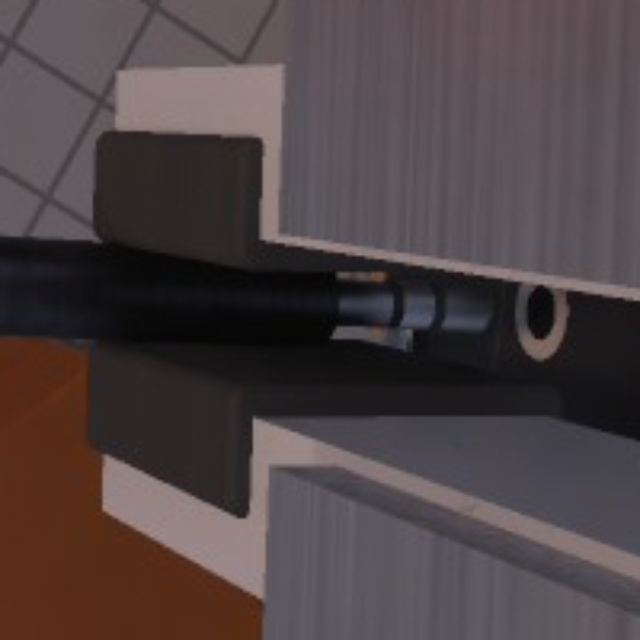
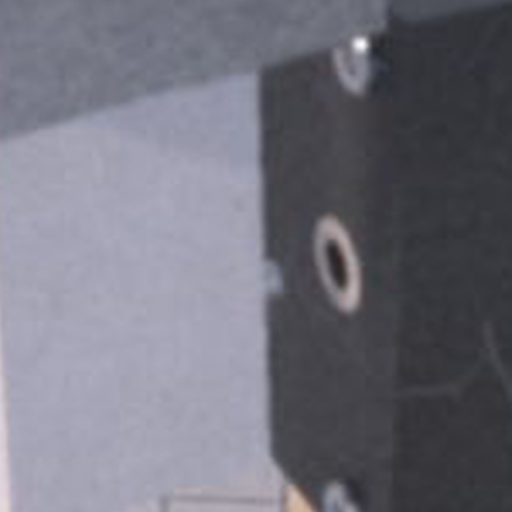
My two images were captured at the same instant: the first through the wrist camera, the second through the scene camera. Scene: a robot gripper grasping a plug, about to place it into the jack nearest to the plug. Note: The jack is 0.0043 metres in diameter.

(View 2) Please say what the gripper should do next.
It's lined up and straight, so push it straight in.
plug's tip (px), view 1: (484, 309)
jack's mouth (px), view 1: (541, 312)
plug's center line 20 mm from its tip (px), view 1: (244, 297)
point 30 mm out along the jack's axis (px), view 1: (181, 294)
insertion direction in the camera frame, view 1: [0.94, 0.07, 0.34]
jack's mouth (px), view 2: (337, 264)
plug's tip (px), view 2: (277, 278)
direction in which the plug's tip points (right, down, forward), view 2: [0.93, -0.19, 0.32]
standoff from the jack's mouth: 5.0 mm
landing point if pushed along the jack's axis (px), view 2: (337, 264)
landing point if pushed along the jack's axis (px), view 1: (541, 312)
